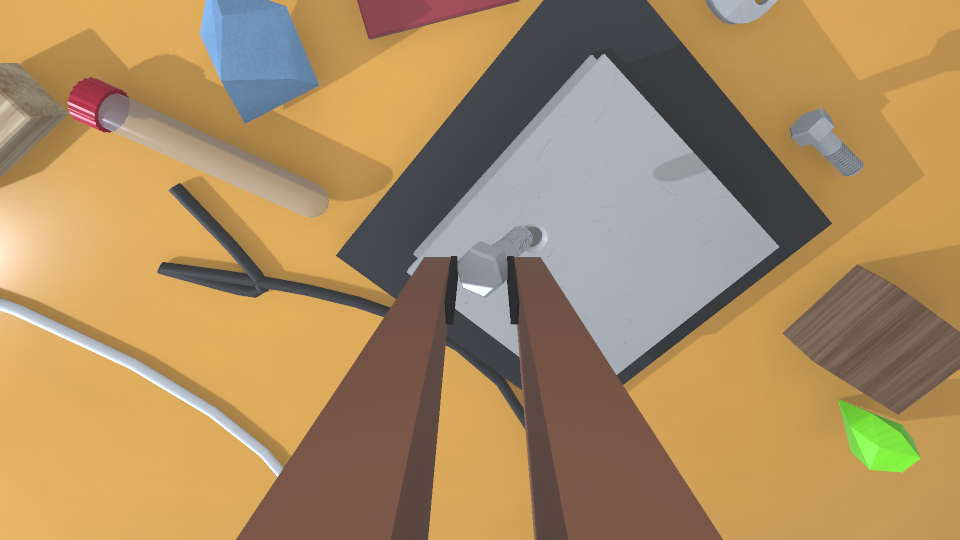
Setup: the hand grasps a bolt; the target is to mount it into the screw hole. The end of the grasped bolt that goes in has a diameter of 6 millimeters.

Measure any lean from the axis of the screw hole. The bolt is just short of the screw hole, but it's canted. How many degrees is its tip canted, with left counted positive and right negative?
-25°
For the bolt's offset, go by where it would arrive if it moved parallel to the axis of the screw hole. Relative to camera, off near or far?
Near
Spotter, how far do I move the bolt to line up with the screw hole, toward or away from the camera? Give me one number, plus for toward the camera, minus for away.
-8.4 mm
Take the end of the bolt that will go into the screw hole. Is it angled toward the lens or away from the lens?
Away from the lens
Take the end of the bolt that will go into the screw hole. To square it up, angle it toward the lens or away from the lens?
Toward the lens
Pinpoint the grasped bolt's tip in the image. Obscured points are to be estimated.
(521, 237)
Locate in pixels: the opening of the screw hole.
(532, 238)
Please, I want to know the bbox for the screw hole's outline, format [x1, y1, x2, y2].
[521, 228, 543, 248]
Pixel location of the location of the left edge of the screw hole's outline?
(521, 240)
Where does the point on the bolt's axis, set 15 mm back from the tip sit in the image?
(495, 258)
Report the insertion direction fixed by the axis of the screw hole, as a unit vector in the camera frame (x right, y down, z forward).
[0.00, -0.42, 0.91]
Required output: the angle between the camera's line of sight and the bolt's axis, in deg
28
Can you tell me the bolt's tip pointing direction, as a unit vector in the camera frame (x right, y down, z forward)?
[0.44, -0.36, 0.82]
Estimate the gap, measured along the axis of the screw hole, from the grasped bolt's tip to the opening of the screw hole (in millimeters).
18.3
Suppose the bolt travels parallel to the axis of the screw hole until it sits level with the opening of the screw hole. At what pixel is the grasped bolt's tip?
(516, 213)
